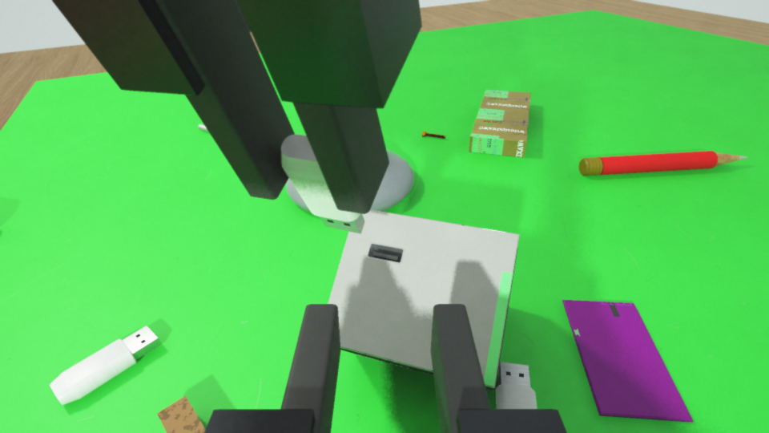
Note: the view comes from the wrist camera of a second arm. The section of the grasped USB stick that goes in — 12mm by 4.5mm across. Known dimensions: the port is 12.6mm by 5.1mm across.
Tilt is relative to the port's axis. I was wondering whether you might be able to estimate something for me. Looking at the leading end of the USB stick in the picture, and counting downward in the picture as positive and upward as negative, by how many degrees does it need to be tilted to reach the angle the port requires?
-3.5°

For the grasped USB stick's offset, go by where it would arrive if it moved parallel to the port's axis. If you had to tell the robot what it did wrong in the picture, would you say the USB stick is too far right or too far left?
I'd say it's too far left.

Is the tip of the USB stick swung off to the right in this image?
No.

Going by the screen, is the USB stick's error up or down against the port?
The error is up on the screen.

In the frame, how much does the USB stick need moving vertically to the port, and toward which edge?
0.7 mm, toward the bottom edge
